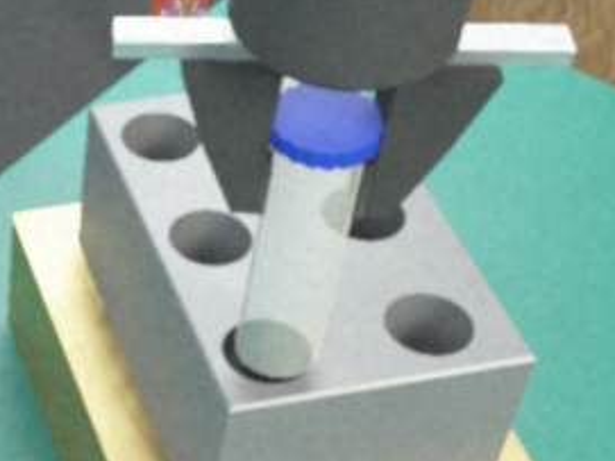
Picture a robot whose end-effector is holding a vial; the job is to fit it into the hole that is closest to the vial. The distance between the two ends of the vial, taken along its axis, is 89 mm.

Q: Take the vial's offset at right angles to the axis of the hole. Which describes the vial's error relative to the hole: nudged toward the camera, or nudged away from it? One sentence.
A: It's nudged toward the camera.
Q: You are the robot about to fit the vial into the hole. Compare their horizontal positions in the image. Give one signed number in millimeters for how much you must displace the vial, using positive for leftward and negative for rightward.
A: +2.7 mm
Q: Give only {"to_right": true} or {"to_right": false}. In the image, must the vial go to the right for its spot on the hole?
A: {"to_right": false}
